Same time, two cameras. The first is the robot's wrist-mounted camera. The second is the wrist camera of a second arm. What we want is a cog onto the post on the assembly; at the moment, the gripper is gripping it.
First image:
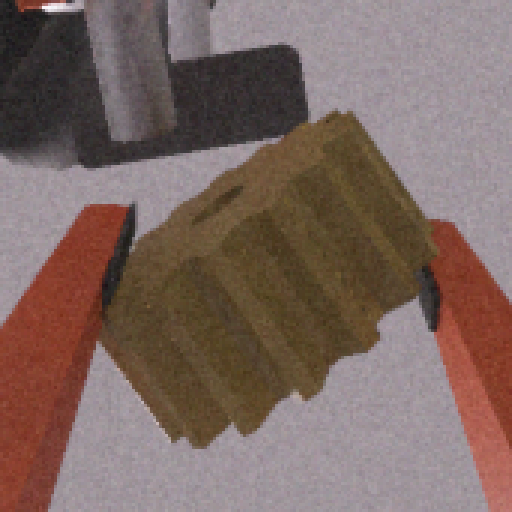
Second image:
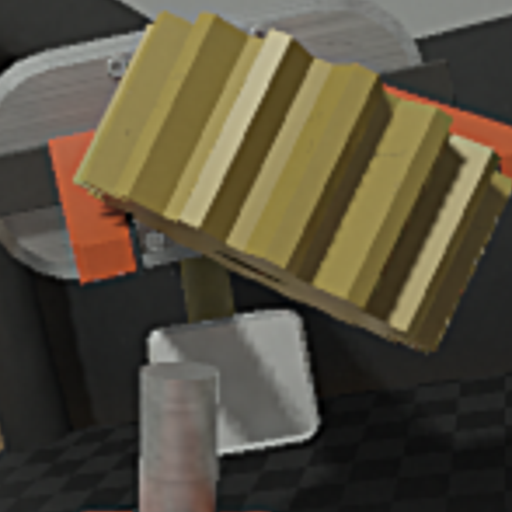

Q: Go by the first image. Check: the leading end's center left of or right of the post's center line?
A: Right
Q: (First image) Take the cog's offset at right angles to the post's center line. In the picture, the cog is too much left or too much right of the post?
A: Too much right
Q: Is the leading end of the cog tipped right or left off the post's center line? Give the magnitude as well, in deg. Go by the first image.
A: Left, 24°
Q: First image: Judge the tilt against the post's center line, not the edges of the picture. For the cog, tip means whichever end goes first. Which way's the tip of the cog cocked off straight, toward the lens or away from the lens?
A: Away
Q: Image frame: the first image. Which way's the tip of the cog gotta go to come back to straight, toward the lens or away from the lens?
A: Toward
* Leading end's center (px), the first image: (216, 204)
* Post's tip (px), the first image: (144, 129)
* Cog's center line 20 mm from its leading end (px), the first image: (296, 316)
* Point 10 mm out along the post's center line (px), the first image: (157, 195)
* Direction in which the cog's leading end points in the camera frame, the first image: [-0.57, -0.82, -0.04]
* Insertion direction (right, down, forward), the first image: [-0.16, -0.97, -0.18]
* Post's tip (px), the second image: (180, 370)
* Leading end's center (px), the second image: (250, 267)
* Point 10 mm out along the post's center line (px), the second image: (181, 289)
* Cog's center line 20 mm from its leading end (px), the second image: (321, 119)
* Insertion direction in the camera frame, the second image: [-0.01, 0.99, 0.15]
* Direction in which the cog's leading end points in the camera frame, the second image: [-0.43, 0.90, -0.01]
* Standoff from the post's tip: 12.5 mm
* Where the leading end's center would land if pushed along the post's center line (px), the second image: (247, 368)
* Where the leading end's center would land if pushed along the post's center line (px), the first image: (201, 122)
